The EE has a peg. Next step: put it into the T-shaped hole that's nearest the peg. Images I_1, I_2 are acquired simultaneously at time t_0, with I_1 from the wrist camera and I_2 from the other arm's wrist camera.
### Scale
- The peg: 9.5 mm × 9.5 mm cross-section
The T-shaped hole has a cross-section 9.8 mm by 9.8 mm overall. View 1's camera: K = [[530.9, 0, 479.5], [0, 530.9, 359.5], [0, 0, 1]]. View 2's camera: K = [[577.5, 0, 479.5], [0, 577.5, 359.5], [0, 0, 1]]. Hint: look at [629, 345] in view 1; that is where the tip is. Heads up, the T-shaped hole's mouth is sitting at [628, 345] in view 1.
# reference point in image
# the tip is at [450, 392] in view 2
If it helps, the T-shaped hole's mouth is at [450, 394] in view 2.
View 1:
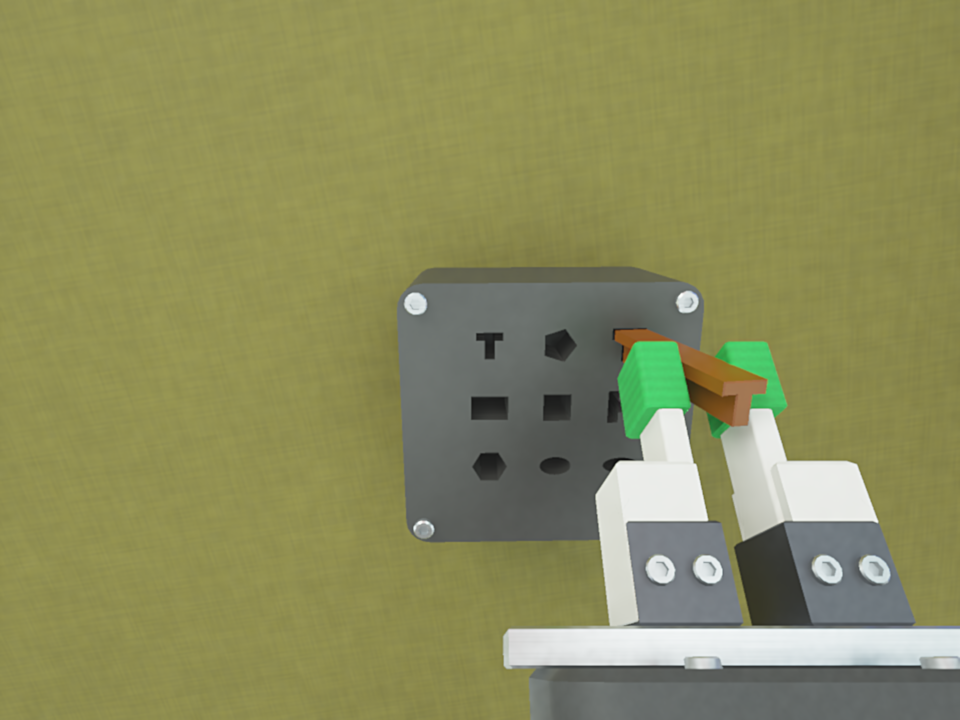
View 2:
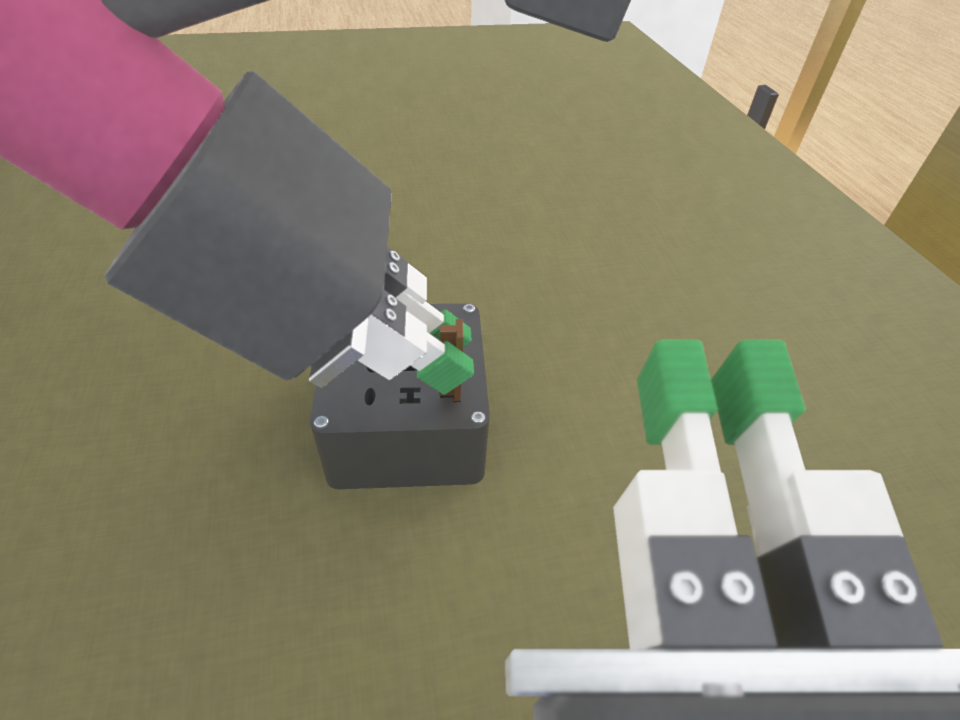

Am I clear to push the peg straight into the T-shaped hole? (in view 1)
Not yet. Swing the peg's back end 9° to the left, pivoting on its tip. Then push it straight in.
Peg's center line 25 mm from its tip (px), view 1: [675, 369]
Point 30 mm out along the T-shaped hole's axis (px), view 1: [666, 375]
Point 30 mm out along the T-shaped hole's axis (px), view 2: [450, 350]
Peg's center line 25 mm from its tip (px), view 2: [450, 363]
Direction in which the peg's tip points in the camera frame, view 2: [-0.05, 0.57, 0.82]
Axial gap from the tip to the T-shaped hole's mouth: 1.1 mm
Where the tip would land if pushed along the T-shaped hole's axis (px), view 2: [450, 394]
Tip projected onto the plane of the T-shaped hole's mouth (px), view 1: [628, 344]
